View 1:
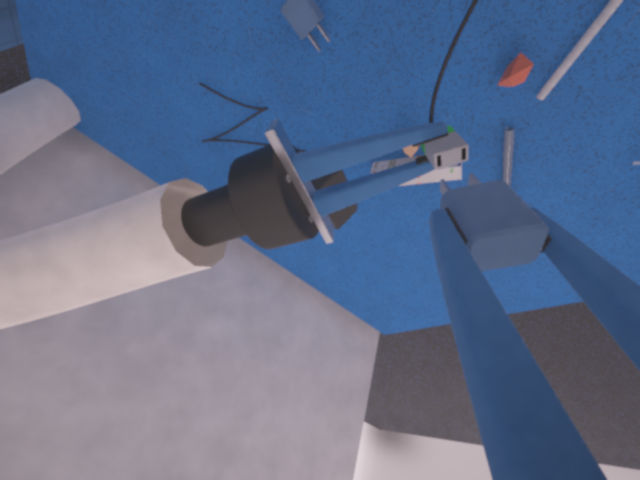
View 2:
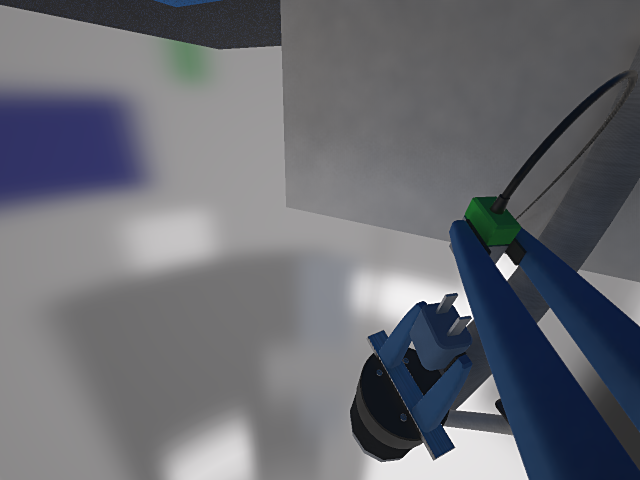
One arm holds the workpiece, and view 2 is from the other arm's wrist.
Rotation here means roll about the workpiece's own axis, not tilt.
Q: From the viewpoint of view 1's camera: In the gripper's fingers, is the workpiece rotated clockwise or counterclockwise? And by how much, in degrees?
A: counterclockwise, 13°
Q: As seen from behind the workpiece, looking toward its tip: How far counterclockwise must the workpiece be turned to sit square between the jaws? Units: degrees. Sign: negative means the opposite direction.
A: -13
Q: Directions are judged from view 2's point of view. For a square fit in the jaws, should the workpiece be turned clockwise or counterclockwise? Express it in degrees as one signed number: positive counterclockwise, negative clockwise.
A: 13
